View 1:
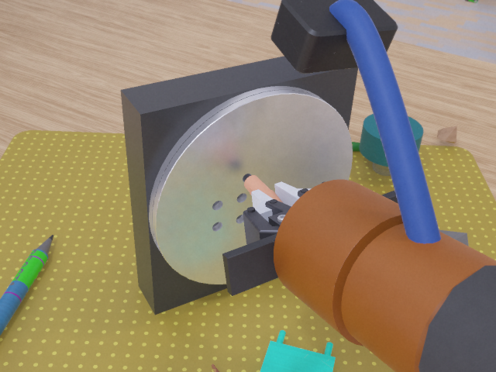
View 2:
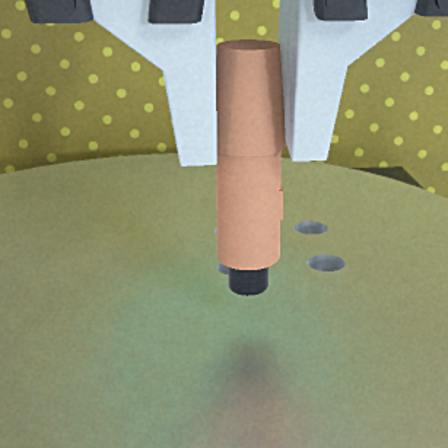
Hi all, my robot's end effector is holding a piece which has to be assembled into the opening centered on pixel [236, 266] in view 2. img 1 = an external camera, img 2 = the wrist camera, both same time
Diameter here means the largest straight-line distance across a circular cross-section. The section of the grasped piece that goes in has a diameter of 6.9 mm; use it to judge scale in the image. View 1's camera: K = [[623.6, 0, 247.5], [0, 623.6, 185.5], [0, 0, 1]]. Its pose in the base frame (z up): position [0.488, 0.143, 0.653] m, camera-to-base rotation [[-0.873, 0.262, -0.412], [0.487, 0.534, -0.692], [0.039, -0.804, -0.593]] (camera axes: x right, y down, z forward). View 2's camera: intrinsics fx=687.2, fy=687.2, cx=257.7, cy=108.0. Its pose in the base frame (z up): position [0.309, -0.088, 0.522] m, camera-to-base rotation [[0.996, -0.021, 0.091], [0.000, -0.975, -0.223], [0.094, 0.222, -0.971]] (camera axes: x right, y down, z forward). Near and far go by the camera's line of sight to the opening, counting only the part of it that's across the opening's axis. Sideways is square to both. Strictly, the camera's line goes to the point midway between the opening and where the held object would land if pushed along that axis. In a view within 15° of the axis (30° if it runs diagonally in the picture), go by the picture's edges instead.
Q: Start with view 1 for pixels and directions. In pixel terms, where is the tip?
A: [246, 177]
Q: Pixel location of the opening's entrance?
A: [241, 198]
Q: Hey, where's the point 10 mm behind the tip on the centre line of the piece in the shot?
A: [254, 185]
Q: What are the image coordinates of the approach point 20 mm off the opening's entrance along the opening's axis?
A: [256, 214]
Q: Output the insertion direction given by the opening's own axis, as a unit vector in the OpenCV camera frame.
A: [-0.49, -0.53, 0.69]
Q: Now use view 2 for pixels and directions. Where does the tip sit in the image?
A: [248, 285]
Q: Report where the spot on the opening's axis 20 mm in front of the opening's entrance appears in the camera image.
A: [235, 173]
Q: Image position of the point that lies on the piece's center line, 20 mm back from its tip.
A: [248, 176]
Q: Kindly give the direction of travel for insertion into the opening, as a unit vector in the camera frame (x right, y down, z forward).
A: [0.00, 0.97, 0.22]
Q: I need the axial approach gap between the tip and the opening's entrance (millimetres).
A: 6.9
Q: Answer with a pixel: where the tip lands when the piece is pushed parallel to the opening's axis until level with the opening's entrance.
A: [248, 322]
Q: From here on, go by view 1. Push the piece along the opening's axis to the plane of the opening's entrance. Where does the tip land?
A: [241, 172]
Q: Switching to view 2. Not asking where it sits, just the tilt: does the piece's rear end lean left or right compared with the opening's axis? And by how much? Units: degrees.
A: 0 degrees
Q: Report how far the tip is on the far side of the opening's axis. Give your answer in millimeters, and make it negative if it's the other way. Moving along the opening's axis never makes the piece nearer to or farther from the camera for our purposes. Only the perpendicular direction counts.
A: -21.7
